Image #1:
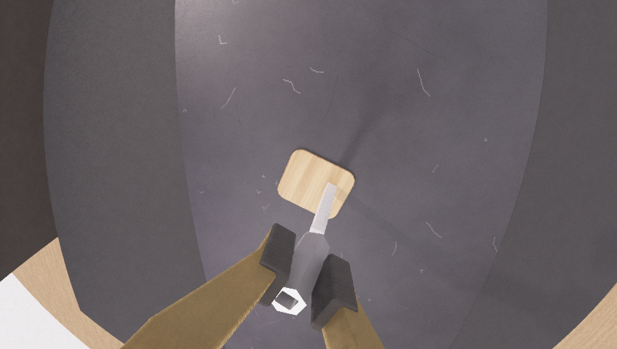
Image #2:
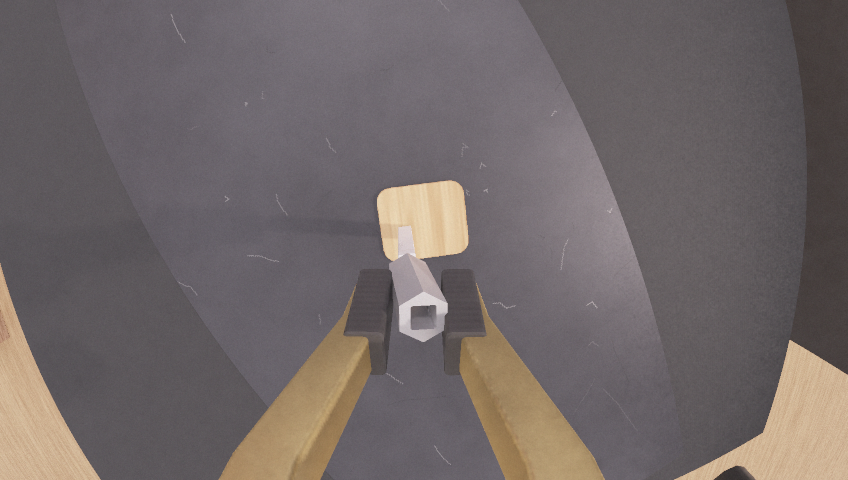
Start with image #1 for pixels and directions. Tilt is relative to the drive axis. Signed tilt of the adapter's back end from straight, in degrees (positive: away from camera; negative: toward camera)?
-2°
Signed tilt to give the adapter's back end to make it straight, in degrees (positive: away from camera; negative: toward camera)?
+2°
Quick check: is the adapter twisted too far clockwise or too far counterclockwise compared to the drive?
clockwise
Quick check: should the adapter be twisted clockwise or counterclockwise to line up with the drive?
counterclockwise
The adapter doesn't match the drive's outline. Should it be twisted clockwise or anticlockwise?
anticlockwise
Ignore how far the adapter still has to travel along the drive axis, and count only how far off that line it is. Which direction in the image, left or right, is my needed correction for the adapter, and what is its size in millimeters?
Left, 1 mm
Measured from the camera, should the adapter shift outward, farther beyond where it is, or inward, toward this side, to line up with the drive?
Outward
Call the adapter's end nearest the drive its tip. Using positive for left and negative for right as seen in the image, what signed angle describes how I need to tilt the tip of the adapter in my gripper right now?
5°
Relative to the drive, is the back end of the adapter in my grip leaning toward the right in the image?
No
